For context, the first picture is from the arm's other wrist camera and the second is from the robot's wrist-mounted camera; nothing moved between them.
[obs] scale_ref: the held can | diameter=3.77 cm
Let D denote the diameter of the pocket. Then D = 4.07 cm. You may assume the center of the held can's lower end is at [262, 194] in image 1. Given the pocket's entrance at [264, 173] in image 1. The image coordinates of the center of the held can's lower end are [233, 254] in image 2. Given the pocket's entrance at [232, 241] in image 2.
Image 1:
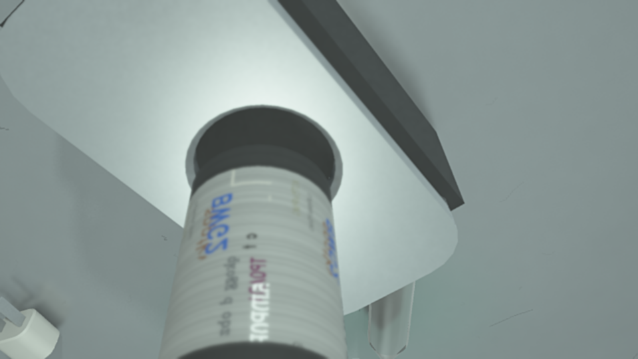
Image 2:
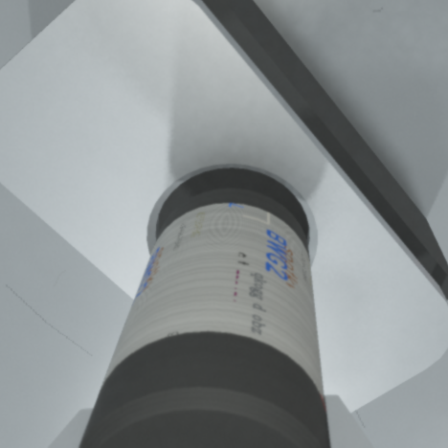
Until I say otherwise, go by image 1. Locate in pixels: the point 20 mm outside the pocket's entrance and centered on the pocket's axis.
[261, 220]
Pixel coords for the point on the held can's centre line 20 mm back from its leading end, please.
[259, 250]
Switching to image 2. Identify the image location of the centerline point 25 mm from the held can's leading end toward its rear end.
[225, 312]
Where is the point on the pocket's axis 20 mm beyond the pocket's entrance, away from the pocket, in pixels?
[228, 286]
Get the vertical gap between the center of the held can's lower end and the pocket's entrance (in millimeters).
8.1 mm
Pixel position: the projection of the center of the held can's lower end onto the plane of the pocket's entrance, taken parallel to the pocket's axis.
[234, 237]
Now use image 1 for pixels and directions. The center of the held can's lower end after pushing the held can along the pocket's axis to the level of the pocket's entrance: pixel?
[263, 176]
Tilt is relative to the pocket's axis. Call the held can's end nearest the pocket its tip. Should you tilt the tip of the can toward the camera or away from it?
away
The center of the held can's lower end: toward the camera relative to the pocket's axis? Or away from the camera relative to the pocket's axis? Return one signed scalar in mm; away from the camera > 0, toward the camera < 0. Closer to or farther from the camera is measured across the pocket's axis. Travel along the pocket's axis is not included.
1.3
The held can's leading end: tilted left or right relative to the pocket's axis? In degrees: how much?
Left, 1°
